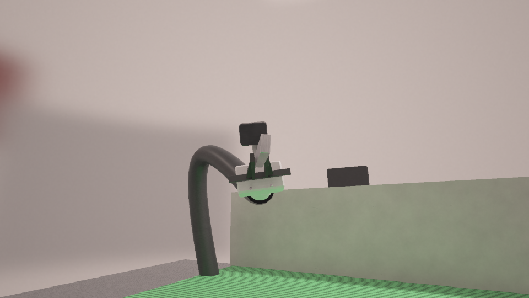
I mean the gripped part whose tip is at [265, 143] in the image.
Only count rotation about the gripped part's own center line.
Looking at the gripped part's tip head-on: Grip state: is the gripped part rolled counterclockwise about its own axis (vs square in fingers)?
no

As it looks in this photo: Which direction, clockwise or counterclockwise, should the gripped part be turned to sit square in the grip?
counterclockwise

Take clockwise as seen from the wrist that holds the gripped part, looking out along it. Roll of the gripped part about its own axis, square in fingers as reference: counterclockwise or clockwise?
counterclockwise
